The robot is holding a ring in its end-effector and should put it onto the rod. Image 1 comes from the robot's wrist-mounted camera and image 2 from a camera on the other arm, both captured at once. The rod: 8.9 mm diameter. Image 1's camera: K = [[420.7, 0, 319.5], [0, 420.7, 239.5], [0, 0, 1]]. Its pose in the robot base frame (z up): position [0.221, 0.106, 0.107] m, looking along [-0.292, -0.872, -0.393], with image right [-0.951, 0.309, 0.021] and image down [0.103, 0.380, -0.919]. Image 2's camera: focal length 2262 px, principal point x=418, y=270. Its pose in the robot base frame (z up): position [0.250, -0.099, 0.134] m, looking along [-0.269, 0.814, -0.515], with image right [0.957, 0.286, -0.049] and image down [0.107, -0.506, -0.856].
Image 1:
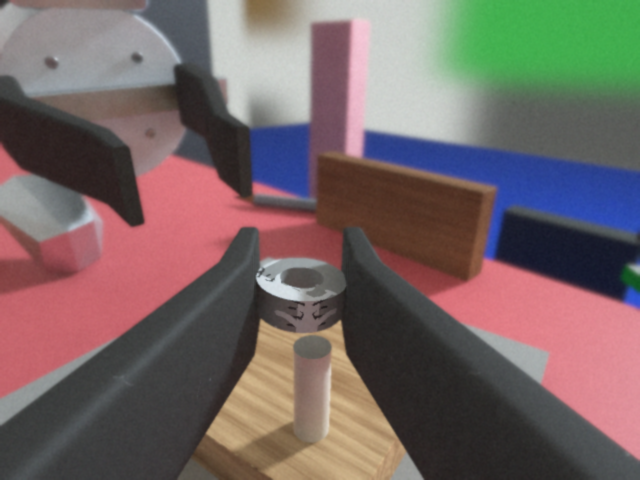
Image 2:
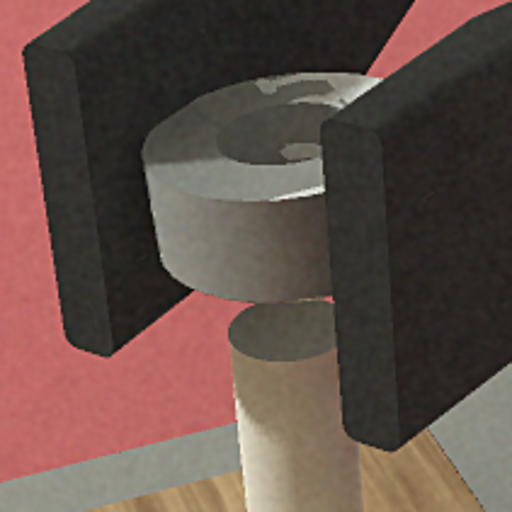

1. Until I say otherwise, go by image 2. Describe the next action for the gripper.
Swing the ring's upper end 3° right and 2° toward the camera, pivoting on its leading end. Shift the ring 1.4 mm left and 3.0 mm away from the camera. Then slide it straight on.
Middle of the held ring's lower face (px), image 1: x=299, y=308
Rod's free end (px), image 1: x=312, y=346
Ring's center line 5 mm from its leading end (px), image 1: x=301, y=288
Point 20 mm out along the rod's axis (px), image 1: x=313, y=269
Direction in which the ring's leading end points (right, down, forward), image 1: [-0.08, 0.92, 0.39]
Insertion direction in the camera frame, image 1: [-0.02, 0.92, 0.39]
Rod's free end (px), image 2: x=288, y=328
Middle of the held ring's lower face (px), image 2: x=300, y=234
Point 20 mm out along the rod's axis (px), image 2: x=265, y=80
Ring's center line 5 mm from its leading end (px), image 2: x=291, y=169
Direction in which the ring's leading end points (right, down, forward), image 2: [0.10, 0.87, 0.48]
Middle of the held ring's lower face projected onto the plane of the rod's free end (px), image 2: x=310, y=348
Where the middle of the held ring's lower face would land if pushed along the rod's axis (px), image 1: x=299, y=342
